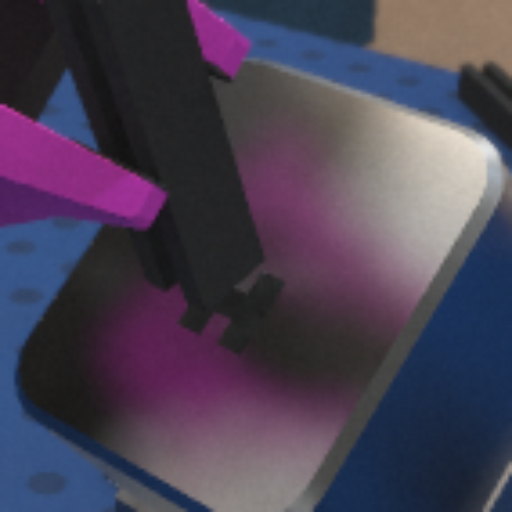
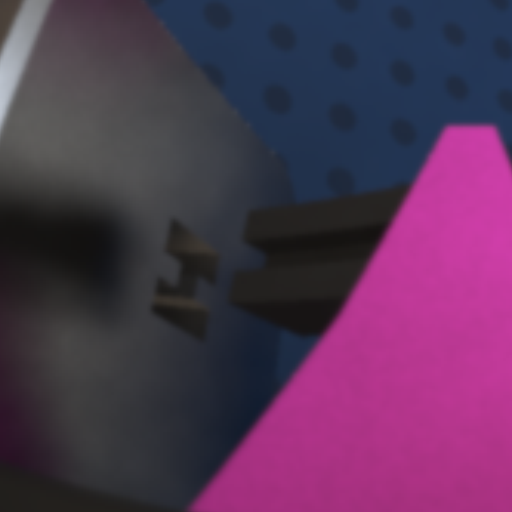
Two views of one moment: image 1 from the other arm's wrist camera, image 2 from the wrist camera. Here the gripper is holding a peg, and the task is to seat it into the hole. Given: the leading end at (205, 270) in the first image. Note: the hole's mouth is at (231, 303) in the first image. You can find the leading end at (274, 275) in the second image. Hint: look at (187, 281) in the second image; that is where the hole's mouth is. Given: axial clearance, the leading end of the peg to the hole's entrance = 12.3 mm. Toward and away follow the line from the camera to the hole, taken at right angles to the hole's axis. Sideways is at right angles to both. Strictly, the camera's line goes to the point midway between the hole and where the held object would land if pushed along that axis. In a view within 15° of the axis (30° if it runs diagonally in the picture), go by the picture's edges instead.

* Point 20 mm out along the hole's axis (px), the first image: (173, 242)
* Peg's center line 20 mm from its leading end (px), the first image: (171, 169)
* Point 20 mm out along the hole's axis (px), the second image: (329, 291)
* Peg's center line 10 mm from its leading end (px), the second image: (334, 270)
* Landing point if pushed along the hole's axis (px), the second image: (190, 268)
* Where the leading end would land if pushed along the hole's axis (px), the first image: (240, 307)
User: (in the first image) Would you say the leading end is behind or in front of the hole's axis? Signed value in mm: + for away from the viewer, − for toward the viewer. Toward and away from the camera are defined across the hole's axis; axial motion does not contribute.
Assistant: -1.8
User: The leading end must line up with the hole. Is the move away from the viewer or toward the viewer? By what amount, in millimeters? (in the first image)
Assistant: 1.8 mm away
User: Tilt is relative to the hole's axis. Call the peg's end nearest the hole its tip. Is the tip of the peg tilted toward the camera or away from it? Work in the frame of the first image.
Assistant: toward
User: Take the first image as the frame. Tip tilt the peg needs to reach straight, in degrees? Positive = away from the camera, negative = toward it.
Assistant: +7°
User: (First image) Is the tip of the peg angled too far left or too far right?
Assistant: Too far left
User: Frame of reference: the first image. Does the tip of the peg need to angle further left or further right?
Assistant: Further right
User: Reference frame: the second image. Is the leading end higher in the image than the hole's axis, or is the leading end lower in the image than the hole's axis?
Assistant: Higher
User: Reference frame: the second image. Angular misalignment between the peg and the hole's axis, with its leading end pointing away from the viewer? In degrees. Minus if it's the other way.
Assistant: +19
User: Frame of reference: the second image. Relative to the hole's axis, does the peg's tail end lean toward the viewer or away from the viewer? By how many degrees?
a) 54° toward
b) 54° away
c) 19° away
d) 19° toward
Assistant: d
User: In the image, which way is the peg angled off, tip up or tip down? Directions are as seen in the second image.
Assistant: Tip down
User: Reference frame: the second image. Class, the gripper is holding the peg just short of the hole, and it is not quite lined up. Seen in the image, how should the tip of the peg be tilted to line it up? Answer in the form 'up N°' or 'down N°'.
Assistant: up 5°
